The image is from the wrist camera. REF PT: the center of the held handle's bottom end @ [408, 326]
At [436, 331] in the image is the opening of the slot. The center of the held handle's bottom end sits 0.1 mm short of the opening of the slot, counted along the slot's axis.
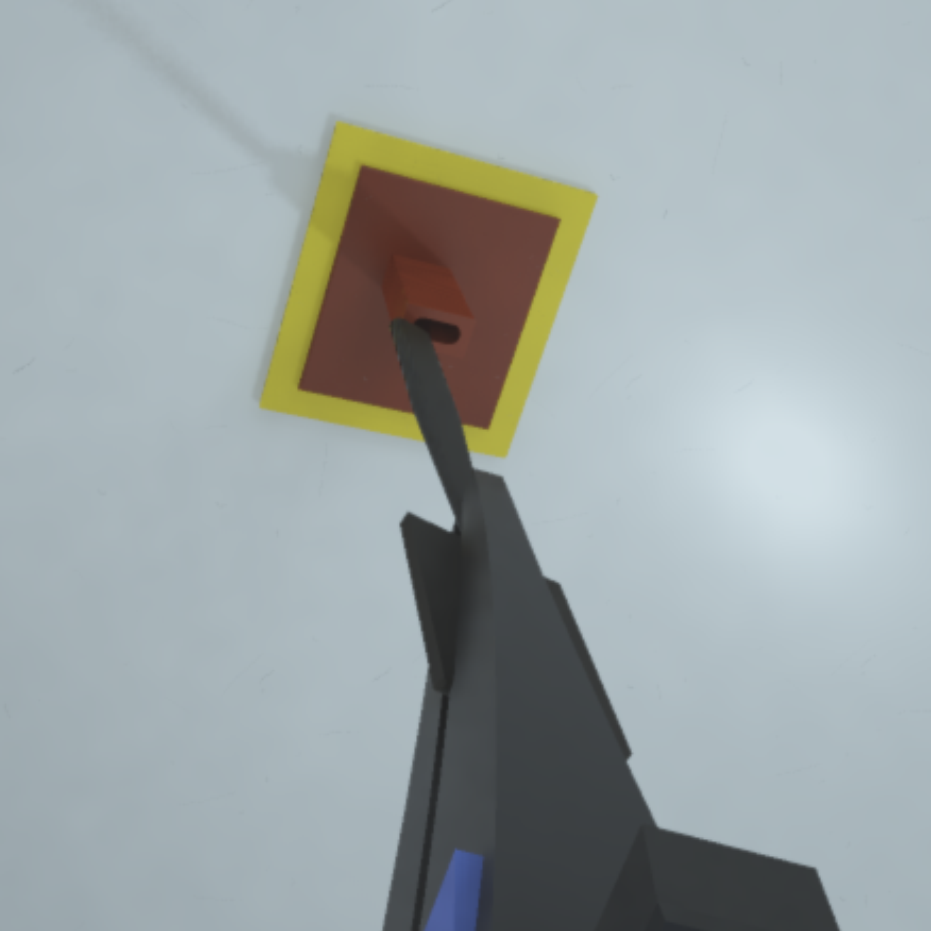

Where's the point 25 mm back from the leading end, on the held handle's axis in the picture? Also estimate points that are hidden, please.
[420, 365]
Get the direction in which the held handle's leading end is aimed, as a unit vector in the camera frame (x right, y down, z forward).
[-0.17, -0.34, 0.92]
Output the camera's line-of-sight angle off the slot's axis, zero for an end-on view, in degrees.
22.8°
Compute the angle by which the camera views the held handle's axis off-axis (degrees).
22.1°
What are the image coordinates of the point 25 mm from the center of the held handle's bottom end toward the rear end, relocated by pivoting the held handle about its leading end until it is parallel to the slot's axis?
[420, 365]
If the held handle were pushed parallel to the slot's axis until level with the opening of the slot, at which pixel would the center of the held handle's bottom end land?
[408, 326]
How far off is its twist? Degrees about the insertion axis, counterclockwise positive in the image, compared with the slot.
-15.5
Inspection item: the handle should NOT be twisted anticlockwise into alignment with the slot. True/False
False
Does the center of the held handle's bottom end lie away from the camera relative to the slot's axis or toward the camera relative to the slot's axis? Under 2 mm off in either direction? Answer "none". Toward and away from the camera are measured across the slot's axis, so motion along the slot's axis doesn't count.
toward
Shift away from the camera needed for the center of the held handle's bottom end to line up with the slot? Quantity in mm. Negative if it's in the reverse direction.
3.8
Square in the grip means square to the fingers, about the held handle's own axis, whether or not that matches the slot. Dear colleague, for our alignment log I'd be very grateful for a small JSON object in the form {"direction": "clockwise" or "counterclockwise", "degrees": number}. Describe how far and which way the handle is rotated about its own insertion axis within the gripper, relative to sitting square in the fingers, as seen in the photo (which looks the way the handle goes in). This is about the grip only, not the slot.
{"direction": "clockwise", "degrees": 15.5}
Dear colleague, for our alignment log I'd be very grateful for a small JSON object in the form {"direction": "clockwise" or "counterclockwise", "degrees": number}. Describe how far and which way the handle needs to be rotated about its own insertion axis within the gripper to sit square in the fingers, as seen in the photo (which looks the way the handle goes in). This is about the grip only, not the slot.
{"direction": "counterclockwise", "degrees": 15.5}
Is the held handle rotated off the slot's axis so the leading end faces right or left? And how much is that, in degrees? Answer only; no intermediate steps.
0.0°
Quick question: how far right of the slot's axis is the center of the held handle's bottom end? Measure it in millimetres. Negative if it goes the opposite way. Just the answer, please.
-6.3
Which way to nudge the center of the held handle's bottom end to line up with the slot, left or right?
right
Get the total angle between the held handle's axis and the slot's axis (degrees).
0.0°
